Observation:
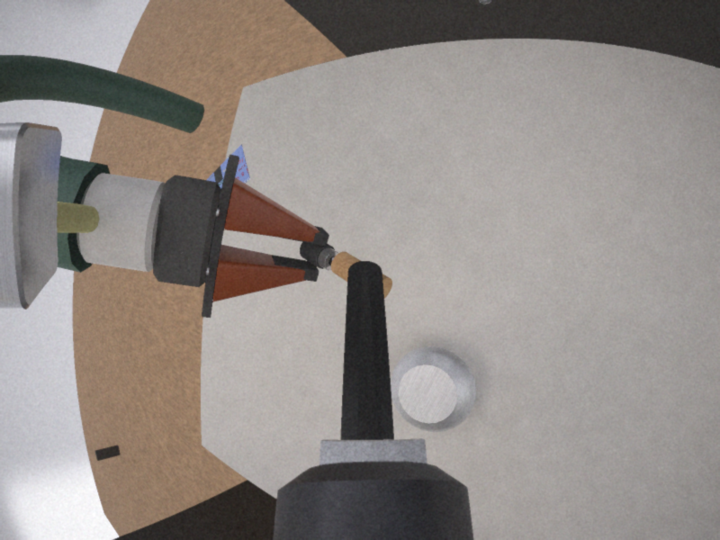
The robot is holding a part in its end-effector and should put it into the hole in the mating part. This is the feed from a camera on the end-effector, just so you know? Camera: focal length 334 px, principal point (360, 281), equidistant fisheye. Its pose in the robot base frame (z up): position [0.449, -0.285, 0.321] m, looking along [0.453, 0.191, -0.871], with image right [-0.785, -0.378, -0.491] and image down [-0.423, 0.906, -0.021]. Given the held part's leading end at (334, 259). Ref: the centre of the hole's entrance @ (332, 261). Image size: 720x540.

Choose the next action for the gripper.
Swing the part's tail end 2 degrees toward the top of the picture, pivoting on its leading end. Move the part 1.7 mm toward the bottom of the picture and 2.2 mm to the far side. Then push it straight in.
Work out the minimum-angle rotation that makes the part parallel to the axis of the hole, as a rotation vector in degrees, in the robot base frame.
[0, 1, 2]
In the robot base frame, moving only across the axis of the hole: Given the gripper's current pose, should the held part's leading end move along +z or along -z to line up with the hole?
-z
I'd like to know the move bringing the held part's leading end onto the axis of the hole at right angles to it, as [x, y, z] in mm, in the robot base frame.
[-0.3, 2.1, -1.8]
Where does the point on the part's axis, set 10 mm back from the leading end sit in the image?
(345, 266)
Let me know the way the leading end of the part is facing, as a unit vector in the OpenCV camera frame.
[-0.70, -0.45, 0.55]
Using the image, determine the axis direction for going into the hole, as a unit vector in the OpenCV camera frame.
[-0.71, -0.42, 0.57]
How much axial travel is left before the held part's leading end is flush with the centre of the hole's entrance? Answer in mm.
2.3 mm
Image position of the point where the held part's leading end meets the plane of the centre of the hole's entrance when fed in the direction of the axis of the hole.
(332, 257)
